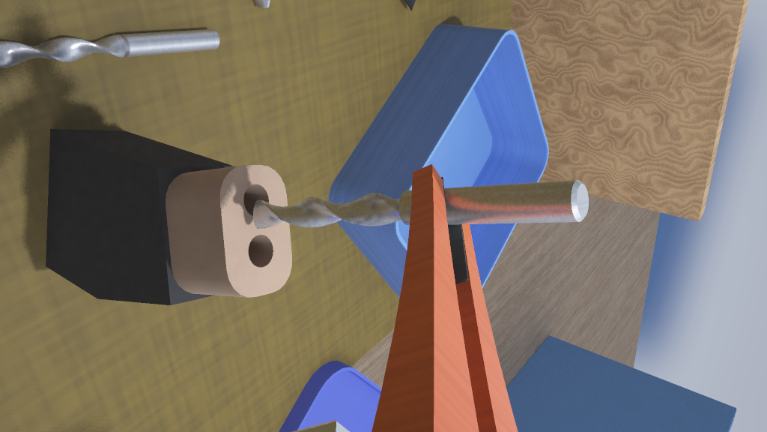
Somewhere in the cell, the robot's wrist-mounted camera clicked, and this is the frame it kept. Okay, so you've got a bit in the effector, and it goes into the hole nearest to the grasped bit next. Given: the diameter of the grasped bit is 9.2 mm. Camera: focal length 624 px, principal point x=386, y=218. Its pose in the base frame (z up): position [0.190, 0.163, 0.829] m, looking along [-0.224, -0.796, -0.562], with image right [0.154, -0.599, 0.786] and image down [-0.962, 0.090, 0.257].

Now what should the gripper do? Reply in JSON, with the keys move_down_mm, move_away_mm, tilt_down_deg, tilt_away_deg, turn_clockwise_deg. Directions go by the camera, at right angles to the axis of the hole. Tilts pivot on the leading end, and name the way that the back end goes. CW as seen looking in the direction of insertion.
{"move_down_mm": -4.4, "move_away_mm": 3.2, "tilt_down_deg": 0, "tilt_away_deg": 0, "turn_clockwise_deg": 0}
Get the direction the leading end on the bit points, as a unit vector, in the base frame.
[-0.28, 0.00, -0.96]
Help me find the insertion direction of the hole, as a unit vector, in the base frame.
[-0.29, 0.00, -0.96]
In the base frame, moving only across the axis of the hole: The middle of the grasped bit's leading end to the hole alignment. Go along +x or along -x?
+x
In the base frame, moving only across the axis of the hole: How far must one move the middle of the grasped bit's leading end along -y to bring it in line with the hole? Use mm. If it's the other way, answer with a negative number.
3.3
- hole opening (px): x=256, y=200
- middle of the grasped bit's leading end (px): x=258, y=214
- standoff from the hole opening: 3.9 mm
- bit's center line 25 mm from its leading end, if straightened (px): x=315, y=211
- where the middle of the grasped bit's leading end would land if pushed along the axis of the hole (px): x=249, y=214
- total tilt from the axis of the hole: 0°
